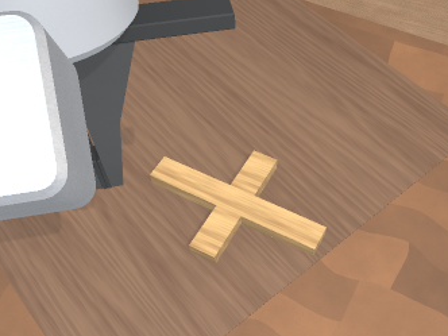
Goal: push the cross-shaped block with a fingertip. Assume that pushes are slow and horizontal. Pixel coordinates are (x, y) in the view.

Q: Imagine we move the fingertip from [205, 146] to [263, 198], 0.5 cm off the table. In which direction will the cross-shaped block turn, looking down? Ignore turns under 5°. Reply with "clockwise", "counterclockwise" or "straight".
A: clockwise
